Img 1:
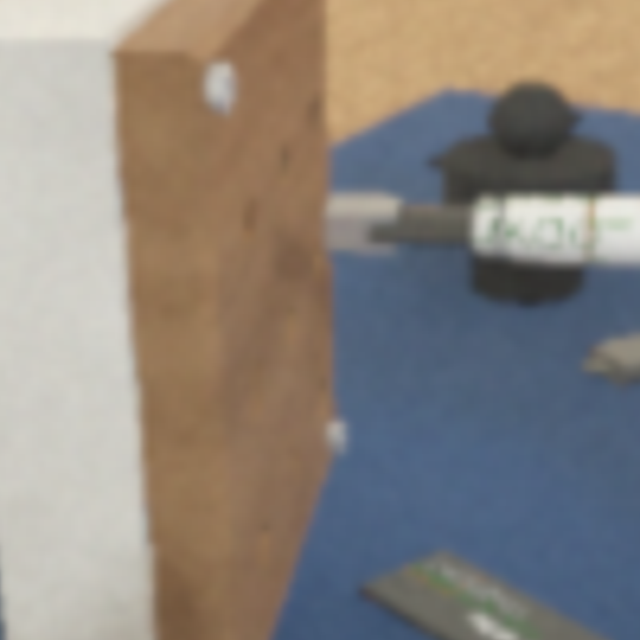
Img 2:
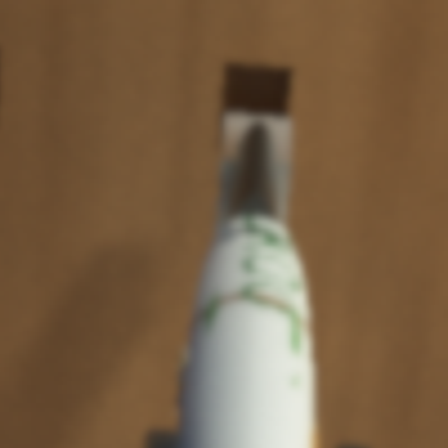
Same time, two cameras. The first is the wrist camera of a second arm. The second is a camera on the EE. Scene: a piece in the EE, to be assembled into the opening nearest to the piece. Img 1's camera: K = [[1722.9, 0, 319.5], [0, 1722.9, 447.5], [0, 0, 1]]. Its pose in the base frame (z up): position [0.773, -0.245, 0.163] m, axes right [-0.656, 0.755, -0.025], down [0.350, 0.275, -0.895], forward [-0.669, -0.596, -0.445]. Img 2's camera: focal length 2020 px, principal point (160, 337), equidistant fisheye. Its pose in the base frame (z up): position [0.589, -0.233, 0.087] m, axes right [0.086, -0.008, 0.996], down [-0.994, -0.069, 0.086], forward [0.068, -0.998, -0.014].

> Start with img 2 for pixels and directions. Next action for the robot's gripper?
It's lined up and straight, so push it straight in.
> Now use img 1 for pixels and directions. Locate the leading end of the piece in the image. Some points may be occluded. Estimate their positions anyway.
(327, 222)
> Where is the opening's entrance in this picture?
(250, 220)
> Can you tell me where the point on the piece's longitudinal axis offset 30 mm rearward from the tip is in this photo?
(561, 229)
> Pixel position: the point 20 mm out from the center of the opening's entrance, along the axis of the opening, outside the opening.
(403, 224)
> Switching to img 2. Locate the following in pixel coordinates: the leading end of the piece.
(253, 159)
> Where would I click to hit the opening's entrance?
(254, 110)
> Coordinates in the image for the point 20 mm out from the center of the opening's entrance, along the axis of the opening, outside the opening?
(251, 211)
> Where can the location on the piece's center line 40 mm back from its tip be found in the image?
(245, 424)
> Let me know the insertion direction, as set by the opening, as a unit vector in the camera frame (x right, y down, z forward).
[0.05, -0.47, 0.88]
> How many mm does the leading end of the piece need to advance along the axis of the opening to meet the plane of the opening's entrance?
10 mm
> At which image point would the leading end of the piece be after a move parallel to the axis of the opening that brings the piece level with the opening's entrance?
(254, 110)
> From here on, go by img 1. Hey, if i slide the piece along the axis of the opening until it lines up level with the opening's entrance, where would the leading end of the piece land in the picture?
(250, 220)
